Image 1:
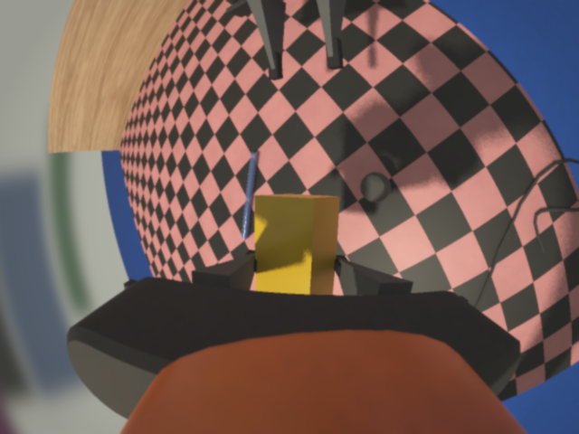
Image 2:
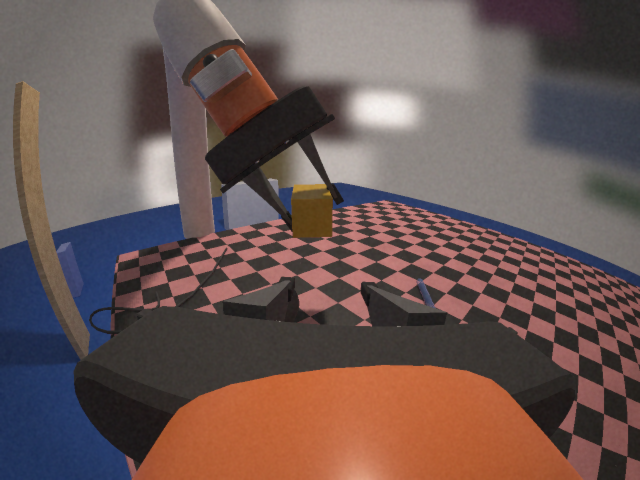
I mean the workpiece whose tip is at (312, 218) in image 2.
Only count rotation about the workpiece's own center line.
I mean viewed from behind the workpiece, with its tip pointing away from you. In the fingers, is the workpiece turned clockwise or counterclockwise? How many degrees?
Counterclockwise, 31.8°
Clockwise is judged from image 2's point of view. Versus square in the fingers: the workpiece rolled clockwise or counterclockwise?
Clockwise
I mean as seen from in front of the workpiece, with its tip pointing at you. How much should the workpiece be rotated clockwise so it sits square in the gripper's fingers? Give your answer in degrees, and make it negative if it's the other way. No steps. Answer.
-31.8
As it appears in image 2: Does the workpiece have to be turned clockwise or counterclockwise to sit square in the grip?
Counterclockwise
